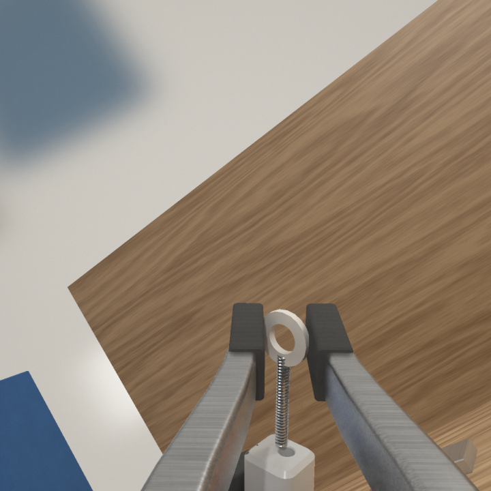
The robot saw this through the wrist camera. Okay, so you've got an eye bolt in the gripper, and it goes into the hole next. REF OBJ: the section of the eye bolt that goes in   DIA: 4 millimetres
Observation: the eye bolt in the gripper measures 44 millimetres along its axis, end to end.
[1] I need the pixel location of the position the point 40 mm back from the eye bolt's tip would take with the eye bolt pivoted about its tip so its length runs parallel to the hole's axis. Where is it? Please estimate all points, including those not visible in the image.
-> (283, 319)
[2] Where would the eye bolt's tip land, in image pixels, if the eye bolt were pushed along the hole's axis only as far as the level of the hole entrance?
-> (281, 446)
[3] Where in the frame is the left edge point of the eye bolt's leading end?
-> (274, 443)
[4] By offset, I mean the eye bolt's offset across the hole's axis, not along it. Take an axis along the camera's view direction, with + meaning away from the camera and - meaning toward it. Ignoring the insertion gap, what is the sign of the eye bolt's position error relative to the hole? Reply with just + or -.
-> +
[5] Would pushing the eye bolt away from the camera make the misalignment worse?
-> Yes
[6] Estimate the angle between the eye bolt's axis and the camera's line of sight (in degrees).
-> 53°
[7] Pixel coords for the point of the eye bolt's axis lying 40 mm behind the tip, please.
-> (284, 323)
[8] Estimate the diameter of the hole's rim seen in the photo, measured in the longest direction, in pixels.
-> 16 px
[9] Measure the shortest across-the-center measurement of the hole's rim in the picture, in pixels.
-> 10 px
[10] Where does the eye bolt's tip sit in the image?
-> (281, 443)
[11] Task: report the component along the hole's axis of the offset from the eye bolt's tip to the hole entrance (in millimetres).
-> 0.9 mm
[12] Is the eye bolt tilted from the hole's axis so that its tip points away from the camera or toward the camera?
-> away
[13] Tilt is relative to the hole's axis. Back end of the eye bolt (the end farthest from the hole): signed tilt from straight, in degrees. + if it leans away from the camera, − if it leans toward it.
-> -4°
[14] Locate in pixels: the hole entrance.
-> (286, 451)
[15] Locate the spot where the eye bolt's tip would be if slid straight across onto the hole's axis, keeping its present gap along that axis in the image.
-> (286, 448)
